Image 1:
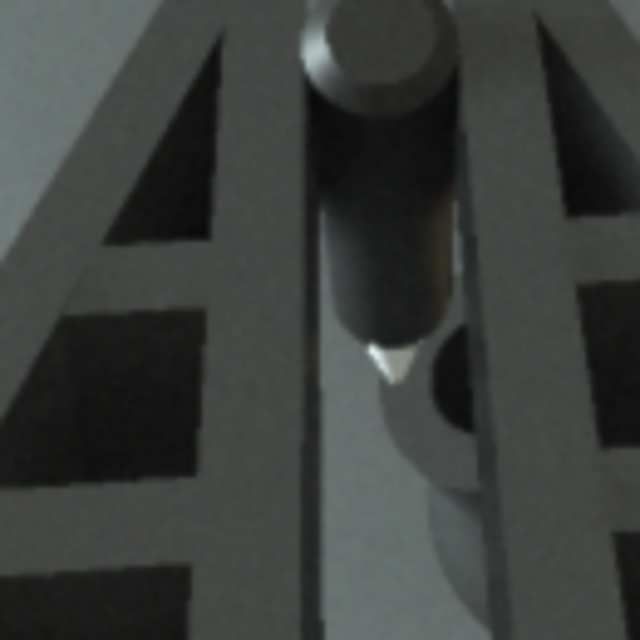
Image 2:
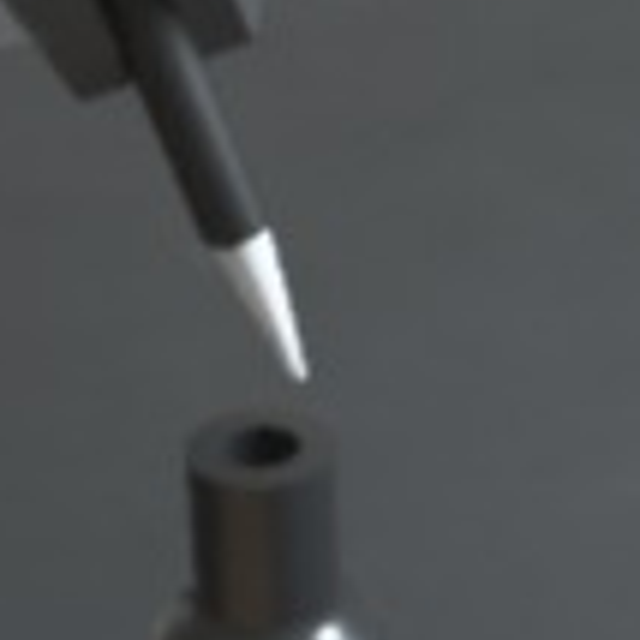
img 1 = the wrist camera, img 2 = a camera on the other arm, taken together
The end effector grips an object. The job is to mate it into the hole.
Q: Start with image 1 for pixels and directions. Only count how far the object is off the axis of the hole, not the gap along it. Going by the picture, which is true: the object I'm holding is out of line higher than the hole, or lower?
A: lower
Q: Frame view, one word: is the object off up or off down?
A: down
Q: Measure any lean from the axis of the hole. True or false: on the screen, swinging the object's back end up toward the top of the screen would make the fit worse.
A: False
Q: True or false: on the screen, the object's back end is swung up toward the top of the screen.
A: False
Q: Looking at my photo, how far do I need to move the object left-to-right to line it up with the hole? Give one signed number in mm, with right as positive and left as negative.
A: +3.9 mm
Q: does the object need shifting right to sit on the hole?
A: yes
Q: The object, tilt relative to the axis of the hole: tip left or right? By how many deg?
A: left, 19 degrees
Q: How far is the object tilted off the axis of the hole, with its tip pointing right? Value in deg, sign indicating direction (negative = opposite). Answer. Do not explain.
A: -19
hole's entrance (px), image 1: x=488, y=373
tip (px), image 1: x=395, y=374
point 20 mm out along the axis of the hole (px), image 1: x=381, y=252
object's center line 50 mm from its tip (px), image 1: x=380, y=39
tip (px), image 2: x=299, y=377
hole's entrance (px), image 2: x=261, y=446
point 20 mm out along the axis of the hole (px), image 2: x=251, y=260
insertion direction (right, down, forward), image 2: [-0.03, 0.86, 0.50]
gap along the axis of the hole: 0.64 cm
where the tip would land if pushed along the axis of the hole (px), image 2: x=301, y=435
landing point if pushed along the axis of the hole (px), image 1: x=429, y=408
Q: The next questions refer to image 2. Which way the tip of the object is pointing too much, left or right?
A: It points too much to the right.
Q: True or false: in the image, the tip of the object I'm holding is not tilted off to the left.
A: True
